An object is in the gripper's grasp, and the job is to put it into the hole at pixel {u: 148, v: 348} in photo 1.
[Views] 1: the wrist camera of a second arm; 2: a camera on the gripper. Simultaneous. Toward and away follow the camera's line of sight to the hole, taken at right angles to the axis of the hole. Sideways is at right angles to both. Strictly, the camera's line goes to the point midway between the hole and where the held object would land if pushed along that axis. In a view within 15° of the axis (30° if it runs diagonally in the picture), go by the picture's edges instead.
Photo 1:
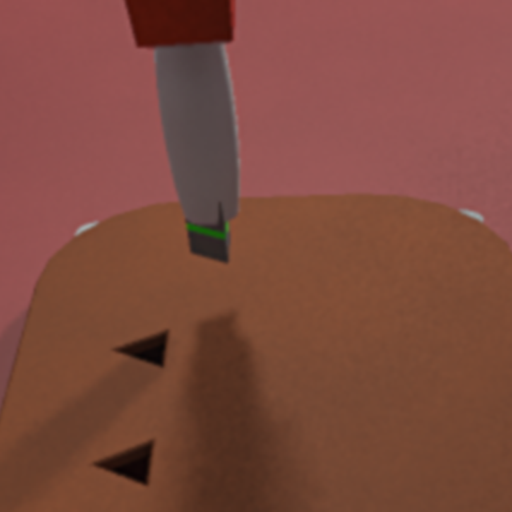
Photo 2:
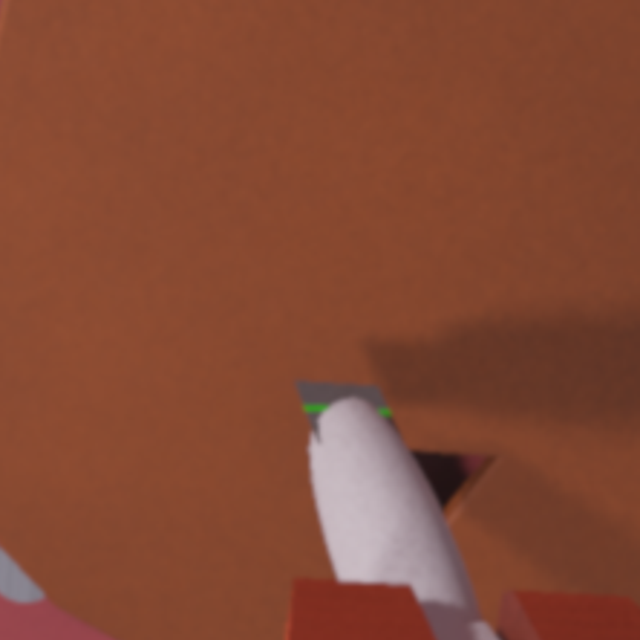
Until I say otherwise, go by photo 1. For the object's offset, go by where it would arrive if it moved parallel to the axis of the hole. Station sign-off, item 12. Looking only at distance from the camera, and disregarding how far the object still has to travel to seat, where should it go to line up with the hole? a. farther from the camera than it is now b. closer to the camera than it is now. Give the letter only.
b
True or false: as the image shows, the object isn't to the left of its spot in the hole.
True
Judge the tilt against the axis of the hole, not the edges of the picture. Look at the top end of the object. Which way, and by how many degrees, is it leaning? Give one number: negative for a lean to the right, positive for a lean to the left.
+2°
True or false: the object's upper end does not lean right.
true
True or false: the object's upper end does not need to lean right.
false
